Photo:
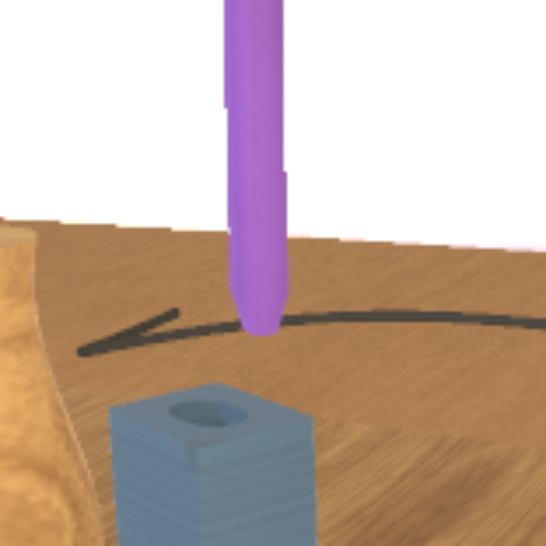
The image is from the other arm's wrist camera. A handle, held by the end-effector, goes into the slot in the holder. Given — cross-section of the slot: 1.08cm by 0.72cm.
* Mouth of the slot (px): (208, 413)
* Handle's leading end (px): (259, 329)
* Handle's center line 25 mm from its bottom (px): (253, 82)
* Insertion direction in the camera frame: [0.06, 0.97, 0.24]
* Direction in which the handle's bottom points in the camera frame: [0.04, 0.97, 0.23]
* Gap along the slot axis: 12.0 mm
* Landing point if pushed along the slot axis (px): (264, 441)
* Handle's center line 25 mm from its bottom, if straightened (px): (249, 83)
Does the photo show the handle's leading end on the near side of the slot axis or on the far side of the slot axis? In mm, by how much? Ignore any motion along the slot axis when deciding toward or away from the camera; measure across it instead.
Near side, 10.8 mm
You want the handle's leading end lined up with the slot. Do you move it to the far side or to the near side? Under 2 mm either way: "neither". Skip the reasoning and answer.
Far side
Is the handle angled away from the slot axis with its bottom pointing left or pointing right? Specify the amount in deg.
Left, 1.0°
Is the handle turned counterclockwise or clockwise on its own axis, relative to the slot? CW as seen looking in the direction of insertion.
Clockwise
